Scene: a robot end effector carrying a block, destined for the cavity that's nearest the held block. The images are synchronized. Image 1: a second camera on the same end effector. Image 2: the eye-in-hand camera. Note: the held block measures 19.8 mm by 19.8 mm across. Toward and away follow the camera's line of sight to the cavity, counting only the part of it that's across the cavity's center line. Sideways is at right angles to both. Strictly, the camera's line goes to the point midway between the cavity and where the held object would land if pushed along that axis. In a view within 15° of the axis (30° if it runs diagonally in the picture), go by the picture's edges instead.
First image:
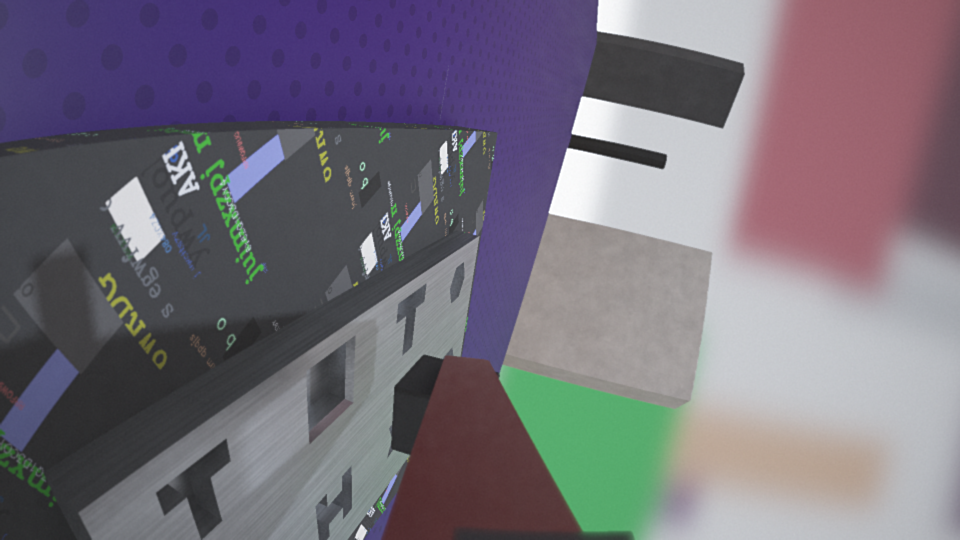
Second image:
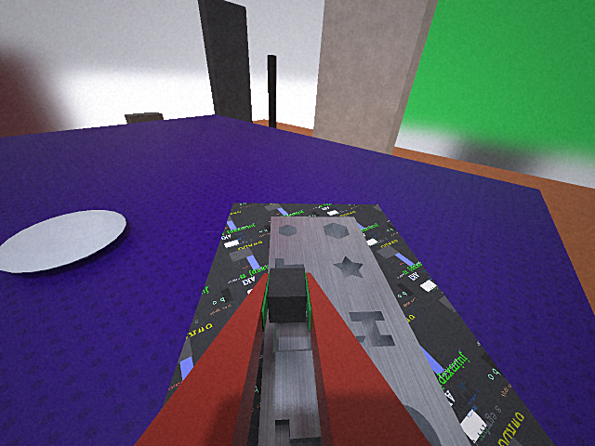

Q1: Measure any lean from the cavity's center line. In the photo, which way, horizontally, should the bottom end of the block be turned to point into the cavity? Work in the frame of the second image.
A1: Left
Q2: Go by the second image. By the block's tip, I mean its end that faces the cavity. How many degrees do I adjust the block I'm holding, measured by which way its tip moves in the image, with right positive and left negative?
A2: -2°
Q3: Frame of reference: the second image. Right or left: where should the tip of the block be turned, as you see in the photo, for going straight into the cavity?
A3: left
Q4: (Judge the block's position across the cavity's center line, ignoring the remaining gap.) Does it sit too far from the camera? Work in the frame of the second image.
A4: Yes.
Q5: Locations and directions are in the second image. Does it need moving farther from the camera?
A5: No.
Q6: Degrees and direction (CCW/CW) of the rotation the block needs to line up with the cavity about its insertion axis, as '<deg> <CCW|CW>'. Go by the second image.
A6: 2 CCW
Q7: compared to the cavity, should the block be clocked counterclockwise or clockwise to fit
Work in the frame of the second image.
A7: counterclockwise
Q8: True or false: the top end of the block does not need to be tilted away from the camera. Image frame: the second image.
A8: True
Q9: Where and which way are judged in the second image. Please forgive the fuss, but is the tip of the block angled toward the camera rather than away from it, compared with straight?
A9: Yes
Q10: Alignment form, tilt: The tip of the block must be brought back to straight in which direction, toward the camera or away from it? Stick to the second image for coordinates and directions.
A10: The tip must be brought back 2° away from the camera.
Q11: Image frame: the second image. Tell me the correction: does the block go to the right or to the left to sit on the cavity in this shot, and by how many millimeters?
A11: To the right, 4.2 millimeters
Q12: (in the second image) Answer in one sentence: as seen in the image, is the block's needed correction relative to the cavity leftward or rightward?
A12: Its needed correction is rightward.
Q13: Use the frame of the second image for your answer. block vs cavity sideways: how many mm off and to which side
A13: 4.2 mm, left
